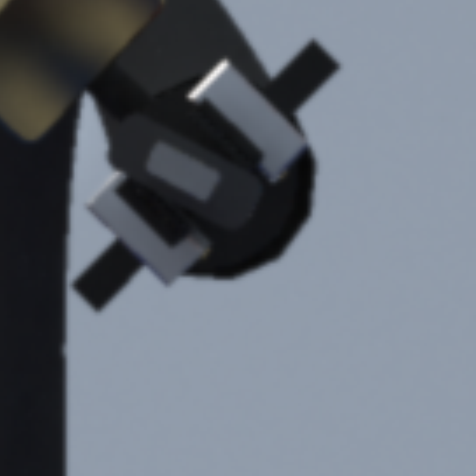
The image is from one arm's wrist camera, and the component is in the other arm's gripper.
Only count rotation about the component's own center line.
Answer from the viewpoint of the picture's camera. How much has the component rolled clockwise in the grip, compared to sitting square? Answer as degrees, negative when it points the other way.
-17
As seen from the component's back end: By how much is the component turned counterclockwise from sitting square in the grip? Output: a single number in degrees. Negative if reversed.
-17
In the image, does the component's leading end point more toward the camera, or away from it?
toward
